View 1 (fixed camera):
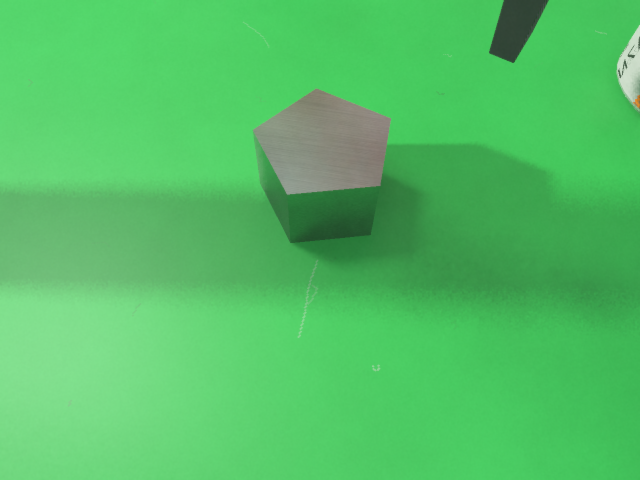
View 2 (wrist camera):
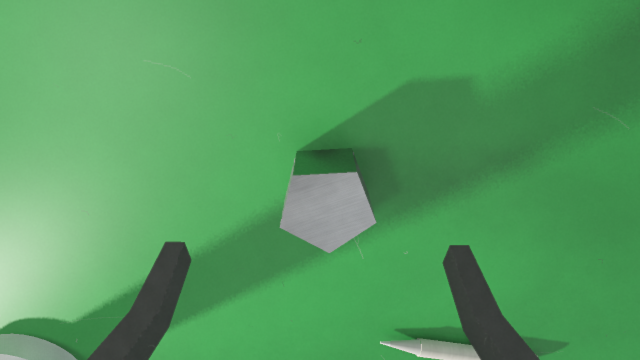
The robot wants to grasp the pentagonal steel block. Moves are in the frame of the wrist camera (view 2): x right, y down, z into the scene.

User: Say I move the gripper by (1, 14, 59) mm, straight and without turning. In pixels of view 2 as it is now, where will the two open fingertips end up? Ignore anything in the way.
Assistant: (232, 254) and (408, 256)

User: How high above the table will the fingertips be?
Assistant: 38 mm

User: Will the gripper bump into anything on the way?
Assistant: No

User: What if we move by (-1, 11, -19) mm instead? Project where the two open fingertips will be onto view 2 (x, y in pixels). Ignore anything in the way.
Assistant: (162, 299) and (465, 302)

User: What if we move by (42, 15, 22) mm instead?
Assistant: (305, 275) and (523, 278)
